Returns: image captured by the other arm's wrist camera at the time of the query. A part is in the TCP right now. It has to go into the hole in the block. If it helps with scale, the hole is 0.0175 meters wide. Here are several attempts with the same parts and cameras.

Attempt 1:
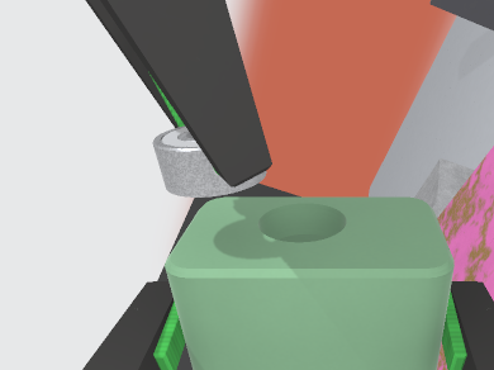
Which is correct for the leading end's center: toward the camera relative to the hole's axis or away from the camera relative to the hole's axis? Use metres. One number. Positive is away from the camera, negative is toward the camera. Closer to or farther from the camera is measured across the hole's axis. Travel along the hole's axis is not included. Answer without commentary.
-0.0043
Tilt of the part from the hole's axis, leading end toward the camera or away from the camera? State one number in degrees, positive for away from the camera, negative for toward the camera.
-1
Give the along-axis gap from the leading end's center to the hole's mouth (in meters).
0.0115 m

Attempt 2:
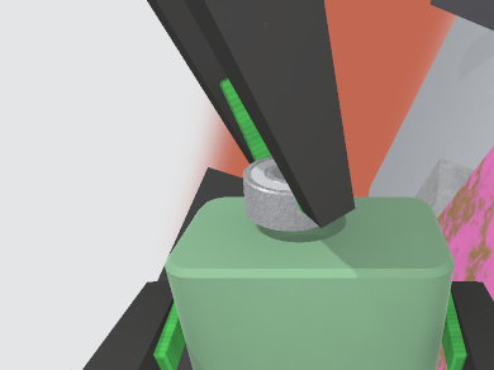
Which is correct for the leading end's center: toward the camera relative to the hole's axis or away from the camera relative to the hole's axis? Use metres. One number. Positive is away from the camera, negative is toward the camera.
0.0006
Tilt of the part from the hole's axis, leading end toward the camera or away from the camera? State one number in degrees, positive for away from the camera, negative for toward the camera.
4
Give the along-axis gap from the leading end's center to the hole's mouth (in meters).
0.0025 m
